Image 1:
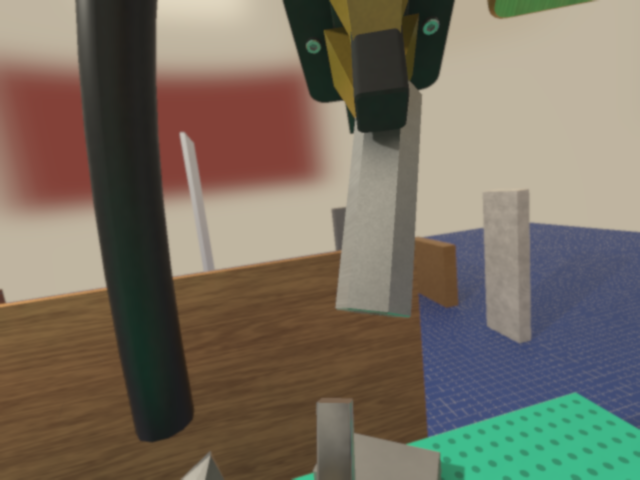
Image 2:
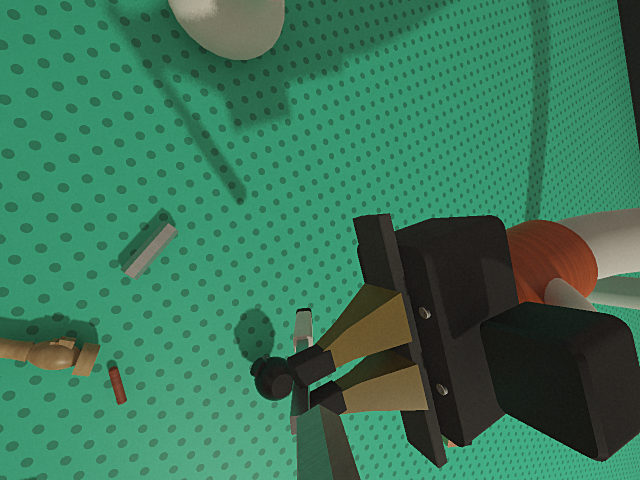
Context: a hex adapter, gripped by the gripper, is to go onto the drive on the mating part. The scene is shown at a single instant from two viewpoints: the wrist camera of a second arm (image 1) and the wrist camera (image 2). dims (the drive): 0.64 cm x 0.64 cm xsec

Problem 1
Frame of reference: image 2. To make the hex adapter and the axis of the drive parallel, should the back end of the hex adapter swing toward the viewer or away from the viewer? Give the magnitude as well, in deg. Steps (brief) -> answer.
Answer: If it were straight, the hex adapter would be seen about 34° from end-on
It's seen about 26° from end-on
Its back end leans 34 - 26 = 8° toward the viewer, so its leading end points away from the viewer
Answer: 8° away
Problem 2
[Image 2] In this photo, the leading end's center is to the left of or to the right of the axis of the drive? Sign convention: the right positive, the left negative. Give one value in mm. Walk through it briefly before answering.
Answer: Leading end at (318, 429), drive at (300, 424)
Gap along the axis ≈ 15.9 mm
Pushed straight on, it lands at (316, 398)
Its miss has a component of 17.0 px to the right
Scale that way ≈ 3.04 px/mm
Offset = 17.0 / 3.04 = 5.6 mm
Answer: 5.6
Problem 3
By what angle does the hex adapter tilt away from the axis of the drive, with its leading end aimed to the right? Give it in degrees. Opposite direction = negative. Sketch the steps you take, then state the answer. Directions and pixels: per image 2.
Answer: Leading end at (318, 429)
10 mm back along its center line: (321, 449)
If it were straight, that would be at (319, 455)
The difference has a component of 1.9 px to the right
At about 4.01 px/mm, that's 1.9 / 4.01 = 0.5 mm
Its back end leans asin(0.5 / 10) = 3° that way, so its leading end points to the left
Answer: -3
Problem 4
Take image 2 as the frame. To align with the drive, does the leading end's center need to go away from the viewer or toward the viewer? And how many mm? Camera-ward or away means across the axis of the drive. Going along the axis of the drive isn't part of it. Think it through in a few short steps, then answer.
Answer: Image 2: leading end at (318, 429), drive at (300, 424)
Image 1: leading end at (371, 313), drive at (335, 400)
Let g be the gap along the axis, d the offset away from image 2's camera, and s the offset to the right in image 2
s ≈ 5.6 mm
In image 2 it looks 1.1 mm out along the axis: 0.55 g + 0.84 d - 0.03 s = 1.1
In image 1 it looks 14.7 mm out along the axis: 0.99 g + 0.03 d - 0.13 s = 14.7
Solving: g = 15.9 mm, d = -8.9 mm
Answer: 8.9 mm away
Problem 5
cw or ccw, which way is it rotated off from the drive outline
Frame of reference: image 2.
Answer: ccw
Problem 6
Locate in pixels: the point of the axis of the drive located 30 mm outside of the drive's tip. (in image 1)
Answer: (332, 253)
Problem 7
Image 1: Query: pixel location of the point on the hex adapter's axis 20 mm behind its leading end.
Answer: (379, 213)
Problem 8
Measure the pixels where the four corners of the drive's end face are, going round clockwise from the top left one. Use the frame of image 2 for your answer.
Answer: (289, 416), (308, 414), (310, 432), (291, 435)
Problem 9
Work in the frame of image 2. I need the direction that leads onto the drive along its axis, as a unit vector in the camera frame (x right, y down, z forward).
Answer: [-0.04, -0.06, 1.00]
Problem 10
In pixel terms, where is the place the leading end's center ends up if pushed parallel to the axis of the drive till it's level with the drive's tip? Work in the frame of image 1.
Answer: (377, 406)
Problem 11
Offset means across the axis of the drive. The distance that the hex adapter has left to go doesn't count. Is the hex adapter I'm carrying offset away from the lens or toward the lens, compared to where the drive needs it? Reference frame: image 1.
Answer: It's offset toward the lens.
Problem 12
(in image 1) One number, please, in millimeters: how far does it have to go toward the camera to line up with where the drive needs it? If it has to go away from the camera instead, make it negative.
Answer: -7.0 mm
